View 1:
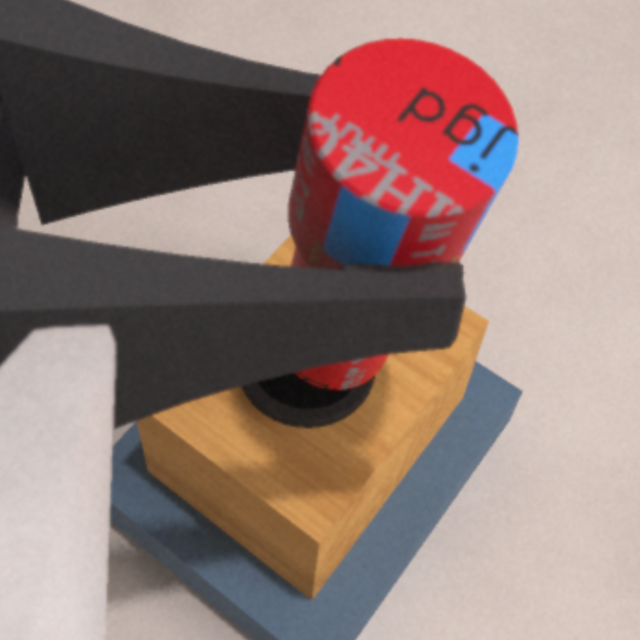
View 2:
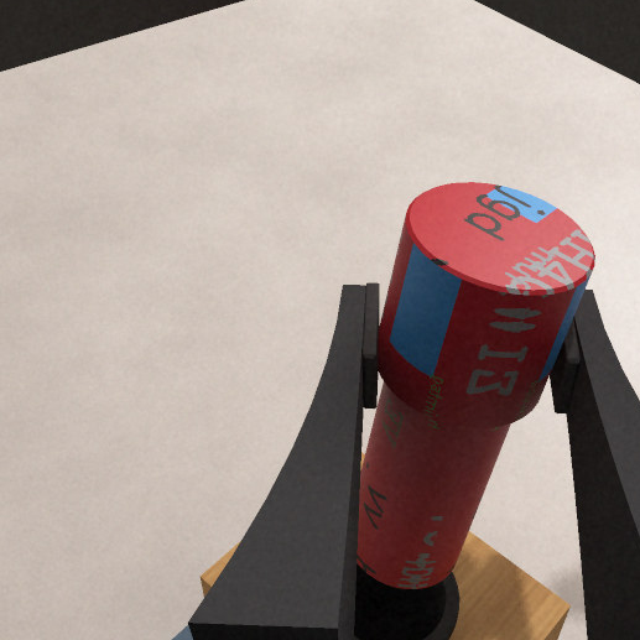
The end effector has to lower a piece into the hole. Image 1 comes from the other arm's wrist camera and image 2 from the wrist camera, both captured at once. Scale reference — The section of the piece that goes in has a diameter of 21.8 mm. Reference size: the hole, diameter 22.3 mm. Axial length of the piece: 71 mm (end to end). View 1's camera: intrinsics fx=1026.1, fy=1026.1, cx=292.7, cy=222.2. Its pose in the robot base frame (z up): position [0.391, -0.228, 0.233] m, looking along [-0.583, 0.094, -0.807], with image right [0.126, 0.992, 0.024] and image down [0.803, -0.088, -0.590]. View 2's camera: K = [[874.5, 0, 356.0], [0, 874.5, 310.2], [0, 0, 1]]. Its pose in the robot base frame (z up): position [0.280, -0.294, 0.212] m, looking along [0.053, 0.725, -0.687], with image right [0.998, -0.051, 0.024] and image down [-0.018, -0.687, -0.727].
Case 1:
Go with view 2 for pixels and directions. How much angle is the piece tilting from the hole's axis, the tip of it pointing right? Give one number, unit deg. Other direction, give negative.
-7.3
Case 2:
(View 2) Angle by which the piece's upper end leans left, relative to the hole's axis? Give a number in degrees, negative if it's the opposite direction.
-7.3
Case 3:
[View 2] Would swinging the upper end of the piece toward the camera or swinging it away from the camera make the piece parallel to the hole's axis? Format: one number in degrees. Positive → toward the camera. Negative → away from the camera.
+5.4
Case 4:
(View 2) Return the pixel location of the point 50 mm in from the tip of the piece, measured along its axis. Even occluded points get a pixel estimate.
[465, 343]
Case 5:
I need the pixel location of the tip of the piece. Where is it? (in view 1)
[333, 333]
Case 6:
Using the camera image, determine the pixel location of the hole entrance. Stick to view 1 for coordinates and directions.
[306, 357]
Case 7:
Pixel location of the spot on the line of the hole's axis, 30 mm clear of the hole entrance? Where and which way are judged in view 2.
[397, 505]
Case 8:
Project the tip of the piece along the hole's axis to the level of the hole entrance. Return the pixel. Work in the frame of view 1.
[330, 365]
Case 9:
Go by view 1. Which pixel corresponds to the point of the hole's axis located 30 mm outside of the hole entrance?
[312, 274]
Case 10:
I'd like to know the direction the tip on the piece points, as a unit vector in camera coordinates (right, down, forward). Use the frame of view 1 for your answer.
[-0.11, 0.47, 0.87]
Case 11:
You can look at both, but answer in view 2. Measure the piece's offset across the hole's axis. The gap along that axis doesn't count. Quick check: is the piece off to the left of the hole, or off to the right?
It's off to the right.
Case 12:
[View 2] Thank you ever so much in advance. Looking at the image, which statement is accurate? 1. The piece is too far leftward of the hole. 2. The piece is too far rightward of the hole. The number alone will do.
2
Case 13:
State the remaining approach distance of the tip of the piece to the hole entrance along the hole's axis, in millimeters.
12.5 mm
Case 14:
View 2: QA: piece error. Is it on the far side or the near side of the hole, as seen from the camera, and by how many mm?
Far side, 4.7 mm
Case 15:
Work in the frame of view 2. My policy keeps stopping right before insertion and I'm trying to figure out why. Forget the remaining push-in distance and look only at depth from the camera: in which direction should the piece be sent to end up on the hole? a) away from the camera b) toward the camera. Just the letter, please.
b
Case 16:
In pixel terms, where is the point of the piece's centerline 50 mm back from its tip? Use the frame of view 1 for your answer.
[384, 202]
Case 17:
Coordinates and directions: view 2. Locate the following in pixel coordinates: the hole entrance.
[389, 593]
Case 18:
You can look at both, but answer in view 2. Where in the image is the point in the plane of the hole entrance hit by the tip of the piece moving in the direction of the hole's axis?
[399, 573]
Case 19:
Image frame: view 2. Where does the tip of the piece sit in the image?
[402, 539]
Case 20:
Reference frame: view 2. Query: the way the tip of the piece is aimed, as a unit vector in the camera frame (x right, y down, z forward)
[-0.16, 0.77, 0.62]
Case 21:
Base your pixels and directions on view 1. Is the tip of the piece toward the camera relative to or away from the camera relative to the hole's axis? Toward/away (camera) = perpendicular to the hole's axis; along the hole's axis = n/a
Toward
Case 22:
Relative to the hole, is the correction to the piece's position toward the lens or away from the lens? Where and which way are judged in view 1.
Away from the lens
